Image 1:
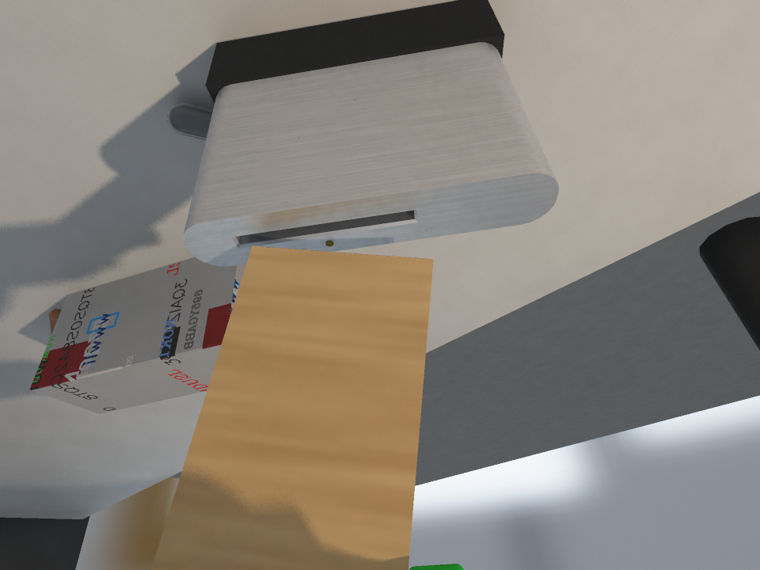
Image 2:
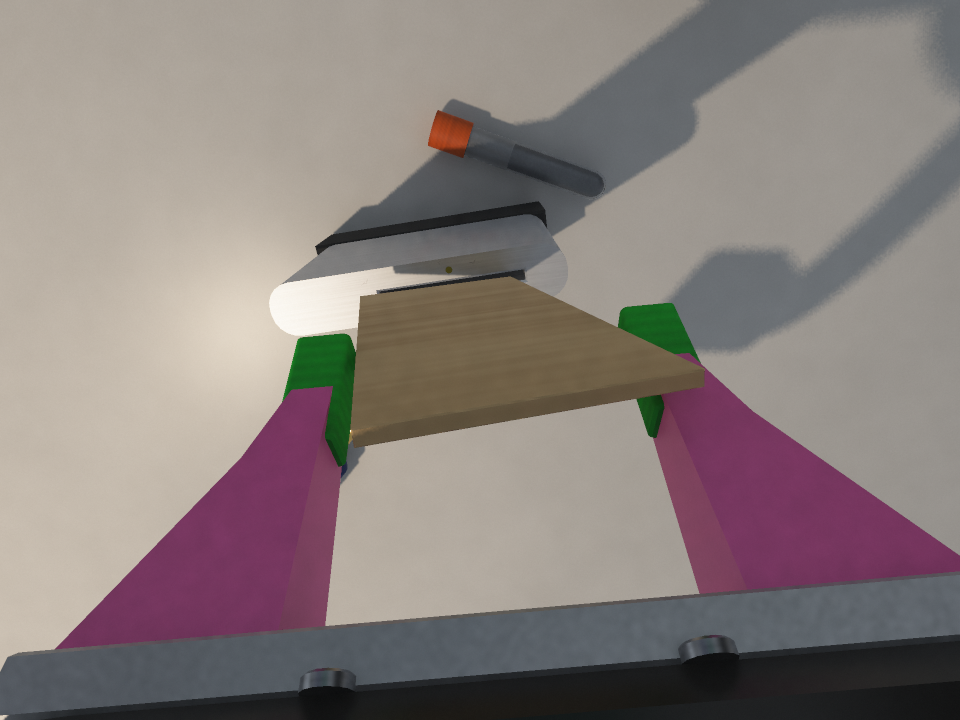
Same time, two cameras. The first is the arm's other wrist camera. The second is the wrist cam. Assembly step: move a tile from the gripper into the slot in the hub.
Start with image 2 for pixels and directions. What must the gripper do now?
Tilt the tile's tail end 9.3° to the left and 10.0° further from the camera, pivoting on its tip. Turn it 3.7° anticlockwise, as seen from its tail end. Move the tile 3.8 mm to the right. Then guide it straight in.
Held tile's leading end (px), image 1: (341, 254)
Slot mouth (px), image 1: (324, 229)
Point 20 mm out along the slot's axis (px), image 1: (325, 299)
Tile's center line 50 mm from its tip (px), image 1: (295, 487)
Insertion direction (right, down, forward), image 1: [-0.08, -0.82, 0.57]
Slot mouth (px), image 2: (451, 286)
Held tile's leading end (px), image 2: (437, 290)
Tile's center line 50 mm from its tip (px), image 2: (468, 325)
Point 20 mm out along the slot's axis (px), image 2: (448, 306)
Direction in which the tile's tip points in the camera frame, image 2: [-0.19, -0.26, 0.95]
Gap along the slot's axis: 7.2 mm
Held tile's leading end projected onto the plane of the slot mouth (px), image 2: (439, 283)
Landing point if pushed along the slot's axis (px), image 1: (340, 231)

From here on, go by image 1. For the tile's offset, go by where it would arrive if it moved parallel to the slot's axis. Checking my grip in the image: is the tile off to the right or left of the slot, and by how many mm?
Right, 3.8 mm

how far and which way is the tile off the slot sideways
3.8 mm right
